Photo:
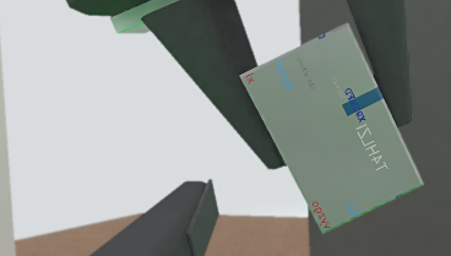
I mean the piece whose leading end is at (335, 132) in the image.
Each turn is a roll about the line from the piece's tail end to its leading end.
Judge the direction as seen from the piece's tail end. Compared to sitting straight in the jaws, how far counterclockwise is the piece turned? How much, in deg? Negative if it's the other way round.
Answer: -5

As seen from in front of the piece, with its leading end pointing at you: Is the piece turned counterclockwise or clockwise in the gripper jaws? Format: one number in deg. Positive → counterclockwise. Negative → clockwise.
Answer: 5

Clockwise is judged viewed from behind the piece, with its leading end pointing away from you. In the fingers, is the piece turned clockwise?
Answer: Yes

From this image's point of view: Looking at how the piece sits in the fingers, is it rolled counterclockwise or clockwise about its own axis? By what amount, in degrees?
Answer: Counterclockwise, 5°
